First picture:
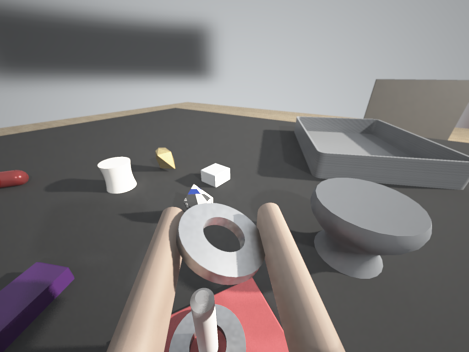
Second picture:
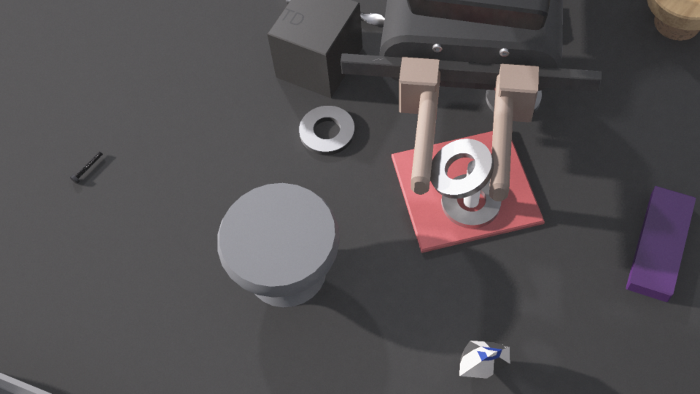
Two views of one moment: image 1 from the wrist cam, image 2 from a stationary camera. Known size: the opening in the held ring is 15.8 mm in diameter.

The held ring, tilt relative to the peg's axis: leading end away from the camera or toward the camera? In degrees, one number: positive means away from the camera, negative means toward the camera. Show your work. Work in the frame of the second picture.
Leading end at [462, 170]
10 mm back along its center line: [456, 159]
If it were straight, that would be at [463, 160]
The difference has a component of 0.2 px away from the camera
At about 1.76 px/mm, that's 0.2 / 1.76 = 0.1 mm
Its top leans asin(0.1 / 10) = 1° that way, so its leading end points toward the camera
Final answer: -1
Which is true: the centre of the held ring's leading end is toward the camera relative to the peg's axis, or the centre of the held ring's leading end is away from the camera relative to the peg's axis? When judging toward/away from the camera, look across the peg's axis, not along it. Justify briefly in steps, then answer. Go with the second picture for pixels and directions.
The second picture: leading end at [462, 170], peg at [476, 164]
The first picture: leading end at [220, 241], peg at [202, 296]
Let g be the gap along the axis, d the offset away from the second picture's camera, and s the offset to the right in the second picture
s ≈ -6.2 mm
In the second picture it looks -3.7 mm out along the axis: 0.53 g + 0.85 d + 0.01 s = -3.7
In the first picture it looks 15.4 mm out along the axis: 0.5 g - 0.84 d + 0.21 s = 15.4
Solving: g = 12.8 mm, d = -12.3 mm
Final answer: toward
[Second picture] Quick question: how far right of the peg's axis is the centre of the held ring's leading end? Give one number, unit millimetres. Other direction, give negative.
-6.2
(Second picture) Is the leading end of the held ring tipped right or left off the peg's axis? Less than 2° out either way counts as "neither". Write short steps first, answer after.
Leading end at [462, 170]
10 mm back along its center line: [456, 159]
If it were straight, that would be at [463, 160]
The difference has a component of 7.7 px left
At about 2.09 px/mm, that's 7.7 / 2.09 = 3.7 mm
Its top leans asin(3.7 / 10) = 22° that way, so its leading end points right
Final answer: right
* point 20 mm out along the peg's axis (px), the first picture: [196, 256]
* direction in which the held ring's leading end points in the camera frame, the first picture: [-0.38, 0.82, 0.43]
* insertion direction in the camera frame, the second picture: [0.05, 0.50, 0.87]
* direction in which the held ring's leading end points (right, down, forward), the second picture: [0.41, 0.51, 0.75]
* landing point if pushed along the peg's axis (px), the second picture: [461, 184]
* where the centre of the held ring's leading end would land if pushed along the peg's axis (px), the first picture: [221, 264]
